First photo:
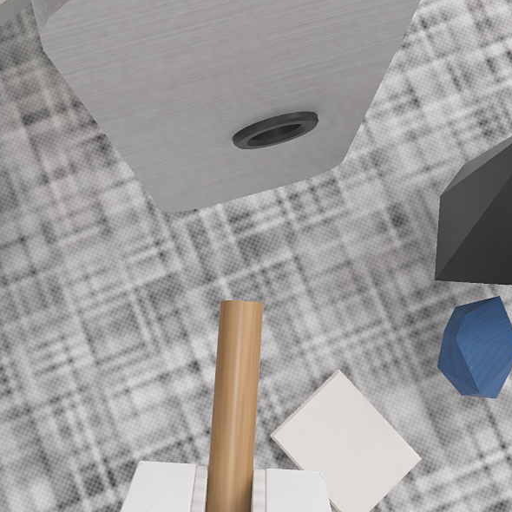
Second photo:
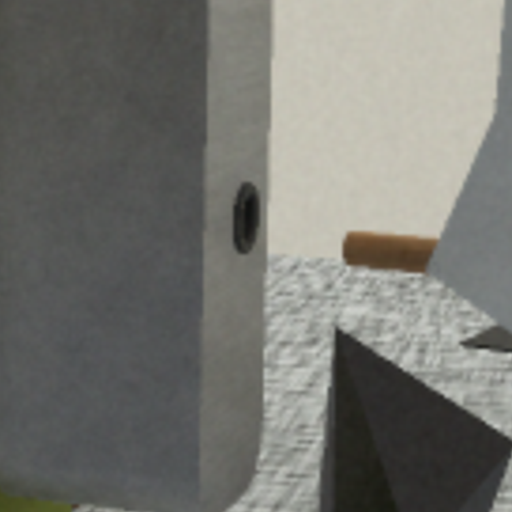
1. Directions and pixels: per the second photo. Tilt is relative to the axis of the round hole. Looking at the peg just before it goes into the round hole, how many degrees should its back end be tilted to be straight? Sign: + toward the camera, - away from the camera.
-19°
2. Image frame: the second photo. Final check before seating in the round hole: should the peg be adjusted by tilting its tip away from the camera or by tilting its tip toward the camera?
It should be adjusted by tilting its tip 19° toward the camera.
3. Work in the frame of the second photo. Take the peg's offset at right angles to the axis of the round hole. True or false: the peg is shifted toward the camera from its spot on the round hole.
True
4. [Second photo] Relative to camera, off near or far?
Near
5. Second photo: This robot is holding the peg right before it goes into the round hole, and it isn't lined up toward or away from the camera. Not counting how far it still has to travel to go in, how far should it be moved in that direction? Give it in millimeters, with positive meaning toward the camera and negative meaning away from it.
-10.3 mm
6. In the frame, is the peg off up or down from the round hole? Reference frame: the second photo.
down
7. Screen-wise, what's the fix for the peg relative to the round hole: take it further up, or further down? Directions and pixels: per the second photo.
Take it further up on the screen.
